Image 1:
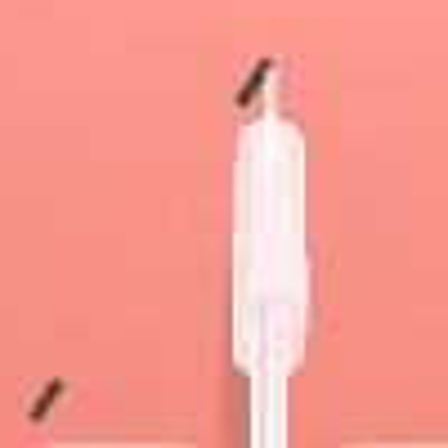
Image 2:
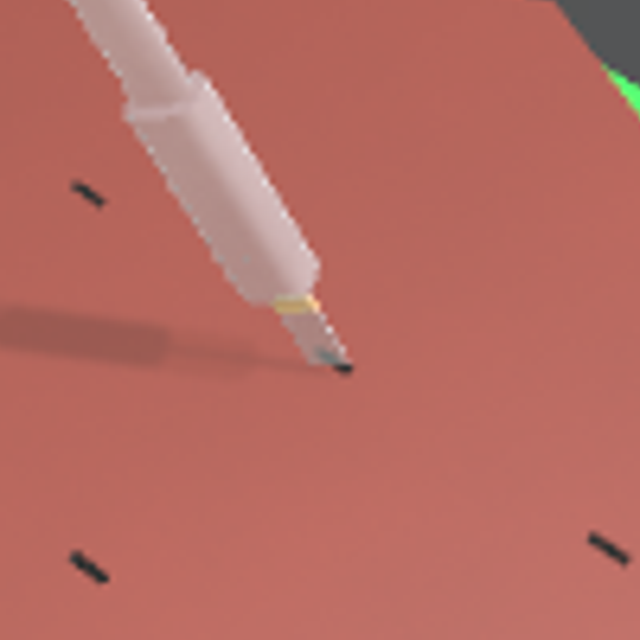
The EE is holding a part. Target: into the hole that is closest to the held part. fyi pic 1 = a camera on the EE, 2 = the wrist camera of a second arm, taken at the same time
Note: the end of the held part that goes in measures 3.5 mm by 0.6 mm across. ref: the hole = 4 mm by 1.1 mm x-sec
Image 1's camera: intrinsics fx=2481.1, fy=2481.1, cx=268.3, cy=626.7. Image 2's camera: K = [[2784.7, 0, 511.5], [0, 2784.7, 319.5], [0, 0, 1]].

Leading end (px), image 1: (269, 86)
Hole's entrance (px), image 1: (254, 83)
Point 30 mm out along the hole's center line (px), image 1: (253, 172)
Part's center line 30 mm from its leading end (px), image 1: (269, 329)
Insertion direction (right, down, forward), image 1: [0.00, -0.39, 0.92]
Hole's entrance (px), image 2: (333, 361)
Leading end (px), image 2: (330, 361)
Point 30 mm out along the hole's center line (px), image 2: (307, 98)
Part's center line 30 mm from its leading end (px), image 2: (169, 102)
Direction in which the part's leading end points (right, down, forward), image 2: [0.35, 0.65, 0.67]
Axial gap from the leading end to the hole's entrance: 1.2 mm
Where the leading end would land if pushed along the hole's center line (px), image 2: (331, 371)
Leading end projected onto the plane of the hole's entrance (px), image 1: (269, 83)

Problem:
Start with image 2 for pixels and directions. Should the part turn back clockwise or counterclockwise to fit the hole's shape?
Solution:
clockwise

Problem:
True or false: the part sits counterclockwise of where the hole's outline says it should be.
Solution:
True.

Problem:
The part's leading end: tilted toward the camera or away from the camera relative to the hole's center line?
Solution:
Toward

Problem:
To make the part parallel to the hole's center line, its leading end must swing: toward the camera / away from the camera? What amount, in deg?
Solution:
Away, 5°

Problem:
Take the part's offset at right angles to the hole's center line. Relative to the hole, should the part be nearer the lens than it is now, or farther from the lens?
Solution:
Farther

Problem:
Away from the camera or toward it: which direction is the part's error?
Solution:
Toward the camera.

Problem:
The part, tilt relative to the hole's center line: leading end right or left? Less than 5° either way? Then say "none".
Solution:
Right

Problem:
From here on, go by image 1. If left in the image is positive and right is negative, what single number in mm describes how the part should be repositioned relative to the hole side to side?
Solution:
+1.1 mm

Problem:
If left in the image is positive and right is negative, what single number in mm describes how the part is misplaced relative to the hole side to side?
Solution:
-1.1 mm
